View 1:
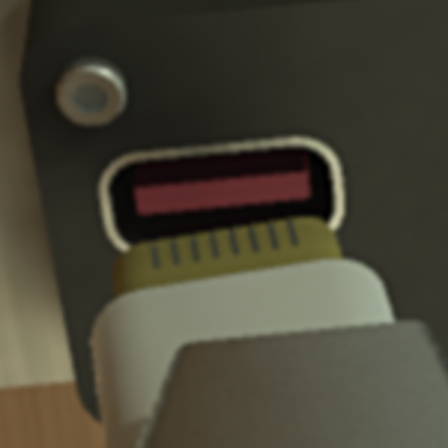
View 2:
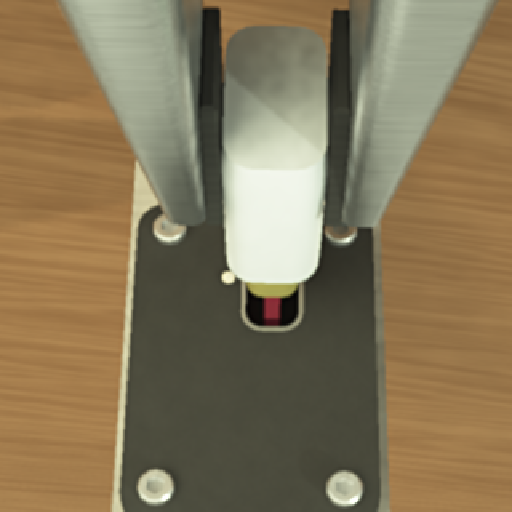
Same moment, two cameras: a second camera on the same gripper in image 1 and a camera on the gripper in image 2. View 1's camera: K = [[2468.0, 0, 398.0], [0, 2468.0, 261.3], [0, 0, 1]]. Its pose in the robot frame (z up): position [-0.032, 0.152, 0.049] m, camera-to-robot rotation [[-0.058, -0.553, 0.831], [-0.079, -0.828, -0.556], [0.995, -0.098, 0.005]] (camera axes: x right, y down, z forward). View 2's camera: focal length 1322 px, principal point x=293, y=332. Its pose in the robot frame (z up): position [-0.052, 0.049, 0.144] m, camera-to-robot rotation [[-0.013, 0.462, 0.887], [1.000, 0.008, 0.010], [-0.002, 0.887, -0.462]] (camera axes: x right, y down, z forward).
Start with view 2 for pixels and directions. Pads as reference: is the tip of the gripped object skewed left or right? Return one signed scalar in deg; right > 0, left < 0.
-0.3
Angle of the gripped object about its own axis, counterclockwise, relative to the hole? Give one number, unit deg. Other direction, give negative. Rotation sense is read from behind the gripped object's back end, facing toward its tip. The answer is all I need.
0.0
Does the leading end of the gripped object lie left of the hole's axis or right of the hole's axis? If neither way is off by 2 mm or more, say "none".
none
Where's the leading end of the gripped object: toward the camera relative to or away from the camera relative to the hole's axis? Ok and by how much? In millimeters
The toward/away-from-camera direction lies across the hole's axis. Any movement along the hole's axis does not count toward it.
0 mm
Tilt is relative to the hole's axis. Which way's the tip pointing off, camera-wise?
Away from the camera.
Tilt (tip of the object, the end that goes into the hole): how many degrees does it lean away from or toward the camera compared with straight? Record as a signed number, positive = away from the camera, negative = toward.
6.8°
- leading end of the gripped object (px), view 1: x=226, y=273
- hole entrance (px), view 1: x=222, y=198
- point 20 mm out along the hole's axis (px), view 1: x=222, y=341
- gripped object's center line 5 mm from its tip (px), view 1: x=234, y=308
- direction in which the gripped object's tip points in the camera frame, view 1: [-0.17, -0.53, 0.83]
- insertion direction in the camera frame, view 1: [-0.06, -0.55, 0.83]
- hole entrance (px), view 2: x=272, y=278
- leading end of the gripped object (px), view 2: x=272, y=245
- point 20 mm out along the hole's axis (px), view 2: x=273, y=212
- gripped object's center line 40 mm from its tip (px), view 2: x=275, y=115
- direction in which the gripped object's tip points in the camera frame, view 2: [-0.02, 0.35, 0.94]
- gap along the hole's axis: 11 mm
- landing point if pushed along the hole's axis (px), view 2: x=272, y=280
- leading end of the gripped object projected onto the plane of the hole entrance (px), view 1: x=226, y=198
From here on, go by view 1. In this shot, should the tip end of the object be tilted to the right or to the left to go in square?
It should be tilted to the right.
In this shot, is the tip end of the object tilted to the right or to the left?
It's tilted to the left.
